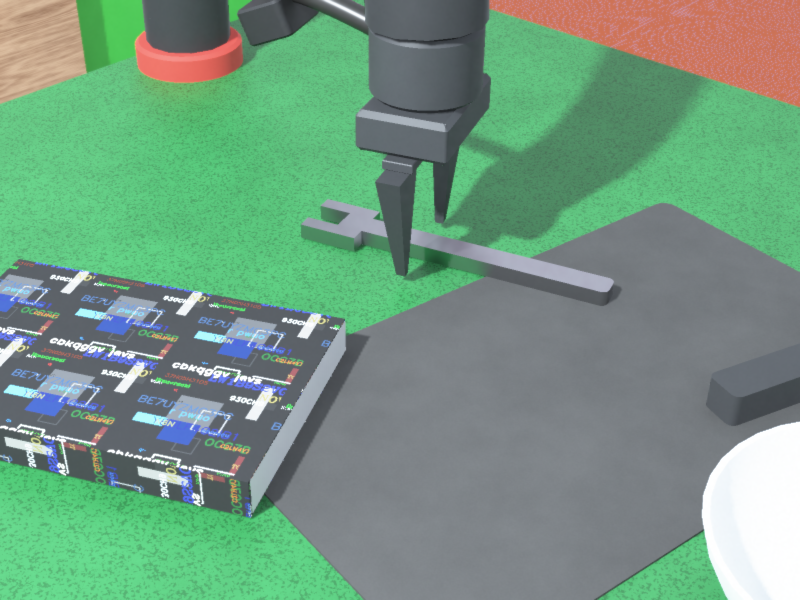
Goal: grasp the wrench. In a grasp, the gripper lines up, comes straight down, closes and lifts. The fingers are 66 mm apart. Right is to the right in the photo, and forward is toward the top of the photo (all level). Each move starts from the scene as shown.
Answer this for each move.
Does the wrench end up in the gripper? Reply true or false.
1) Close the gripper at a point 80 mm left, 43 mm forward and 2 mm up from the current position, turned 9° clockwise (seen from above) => false
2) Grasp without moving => true
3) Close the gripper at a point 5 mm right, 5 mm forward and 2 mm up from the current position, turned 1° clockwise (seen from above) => true
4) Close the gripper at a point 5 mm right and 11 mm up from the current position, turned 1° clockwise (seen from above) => false
